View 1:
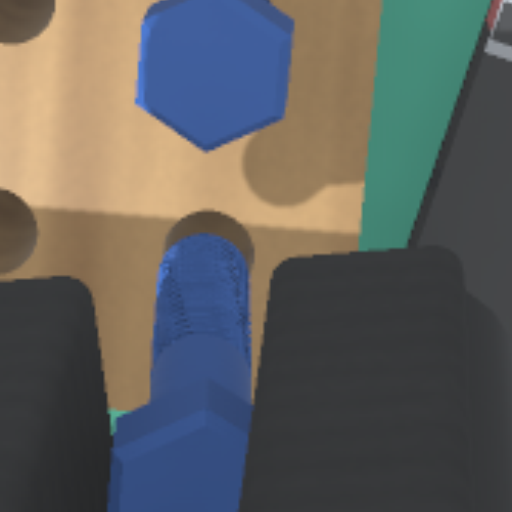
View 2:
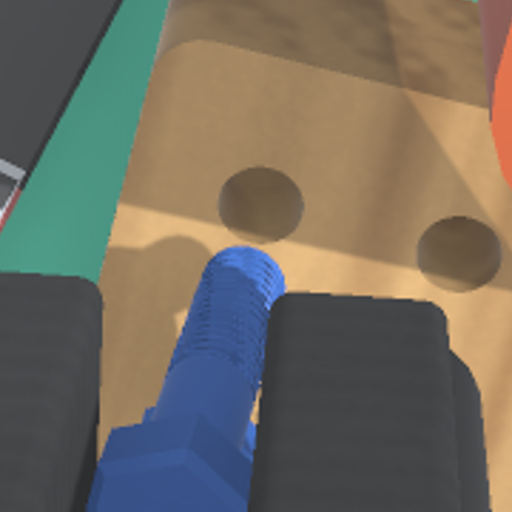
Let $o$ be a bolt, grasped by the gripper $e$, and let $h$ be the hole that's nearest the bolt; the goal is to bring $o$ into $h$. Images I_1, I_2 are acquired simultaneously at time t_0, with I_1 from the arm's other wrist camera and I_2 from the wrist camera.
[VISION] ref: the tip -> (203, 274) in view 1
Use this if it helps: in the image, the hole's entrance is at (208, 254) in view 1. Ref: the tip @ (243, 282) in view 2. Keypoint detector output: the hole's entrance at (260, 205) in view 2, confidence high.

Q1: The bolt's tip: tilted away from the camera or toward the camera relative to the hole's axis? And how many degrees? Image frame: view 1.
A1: Toward, 1 degree

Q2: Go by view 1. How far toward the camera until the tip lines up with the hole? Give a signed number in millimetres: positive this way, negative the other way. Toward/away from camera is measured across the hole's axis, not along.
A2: -1.8

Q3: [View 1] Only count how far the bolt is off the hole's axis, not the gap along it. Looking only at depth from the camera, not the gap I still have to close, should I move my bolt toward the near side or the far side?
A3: Toward the far side.

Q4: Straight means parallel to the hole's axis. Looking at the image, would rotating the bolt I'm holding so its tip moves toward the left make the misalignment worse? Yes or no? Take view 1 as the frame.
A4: Yes

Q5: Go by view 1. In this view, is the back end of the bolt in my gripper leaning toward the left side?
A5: No
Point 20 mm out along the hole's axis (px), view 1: (174, 379)
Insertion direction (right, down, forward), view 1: [0.05, -0.12, 0.99]
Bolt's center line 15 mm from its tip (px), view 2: (207, 397)
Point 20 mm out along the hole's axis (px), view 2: (242, 361)
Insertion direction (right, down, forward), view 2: [0.05, -0.29, 0.96]
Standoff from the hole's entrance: 7.9 mm
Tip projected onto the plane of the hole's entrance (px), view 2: (251, 225)
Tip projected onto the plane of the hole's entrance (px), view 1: (215, 230)

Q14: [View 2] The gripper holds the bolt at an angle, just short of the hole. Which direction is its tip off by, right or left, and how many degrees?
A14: Right, 5 degrees
